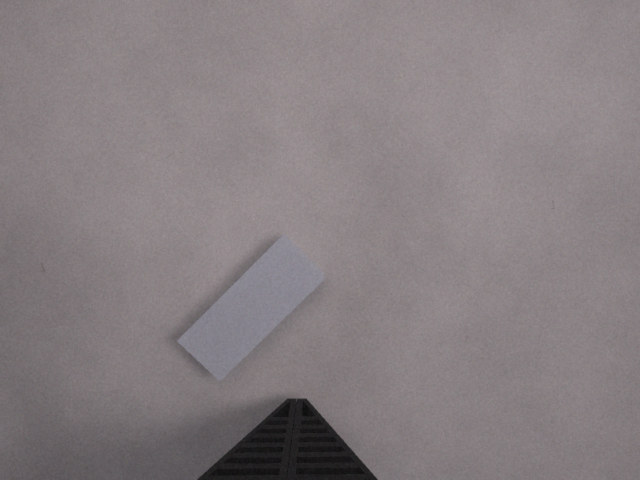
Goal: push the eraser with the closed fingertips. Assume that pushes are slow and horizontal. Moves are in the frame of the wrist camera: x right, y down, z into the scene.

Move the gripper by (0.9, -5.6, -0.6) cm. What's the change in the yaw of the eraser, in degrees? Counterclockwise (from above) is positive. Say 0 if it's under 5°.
17
